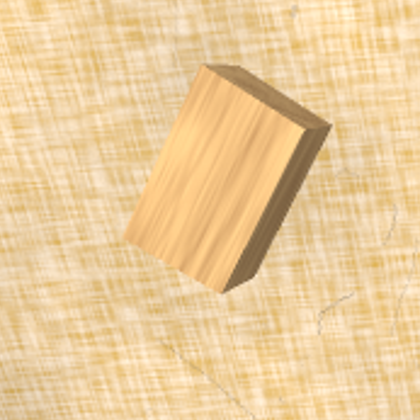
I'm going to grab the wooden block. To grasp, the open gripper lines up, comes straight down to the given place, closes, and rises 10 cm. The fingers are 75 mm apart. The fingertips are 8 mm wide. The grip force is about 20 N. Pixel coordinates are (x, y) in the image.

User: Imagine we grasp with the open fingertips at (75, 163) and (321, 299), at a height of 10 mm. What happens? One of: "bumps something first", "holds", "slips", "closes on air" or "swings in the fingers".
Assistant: holds
